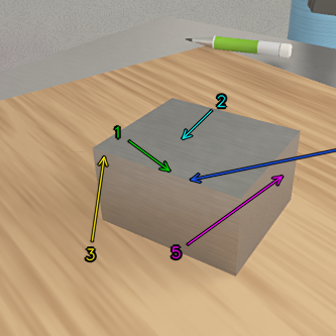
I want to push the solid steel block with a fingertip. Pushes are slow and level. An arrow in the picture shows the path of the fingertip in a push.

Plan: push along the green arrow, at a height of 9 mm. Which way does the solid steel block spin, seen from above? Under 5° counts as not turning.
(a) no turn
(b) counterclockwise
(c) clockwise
a
